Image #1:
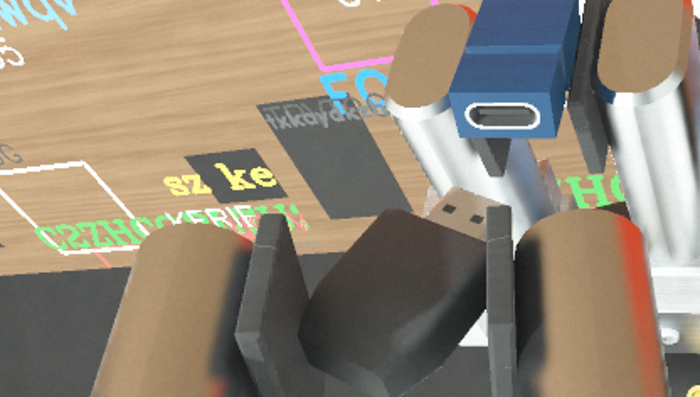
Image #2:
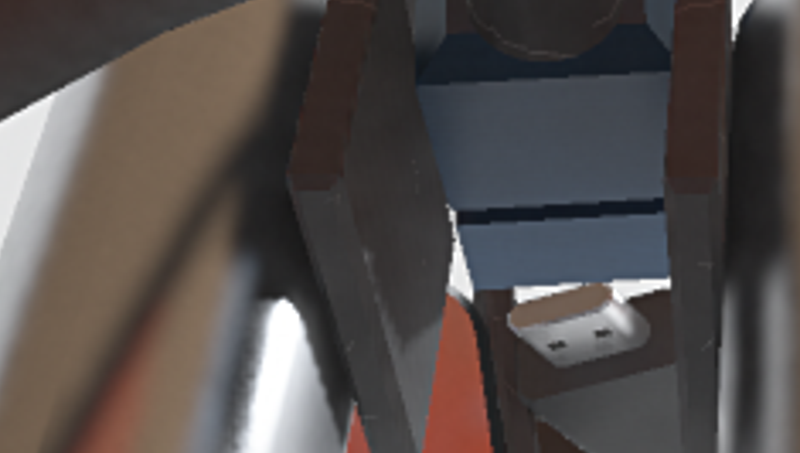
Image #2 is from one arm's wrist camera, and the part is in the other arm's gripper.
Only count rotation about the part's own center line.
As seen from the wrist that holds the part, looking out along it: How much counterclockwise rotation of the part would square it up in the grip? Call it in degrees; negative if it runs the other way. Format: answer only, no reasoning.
-8
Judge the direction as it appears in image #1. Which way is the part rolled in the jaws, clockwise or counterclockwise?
counterclockwise
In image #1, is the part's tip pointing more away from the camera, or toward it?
away
